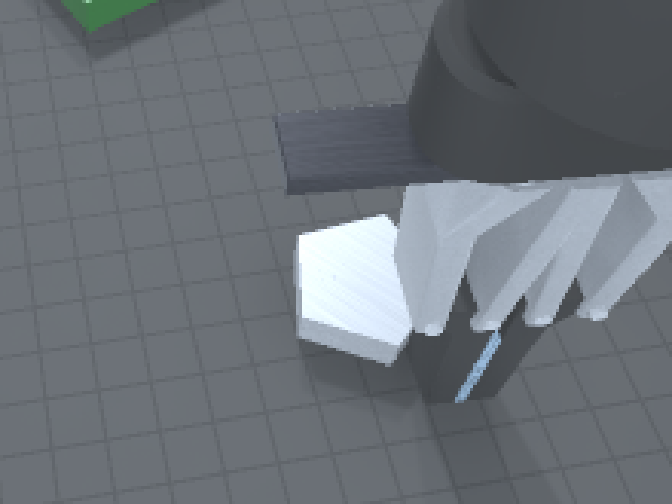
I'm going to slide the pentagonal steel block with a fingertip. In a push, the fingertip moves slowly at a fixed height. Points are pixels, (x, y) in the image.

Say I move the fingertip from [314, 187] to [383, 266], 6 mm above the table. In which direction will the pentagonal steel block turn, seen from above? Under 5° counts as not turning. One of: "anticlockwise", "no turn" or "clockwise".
clockwise
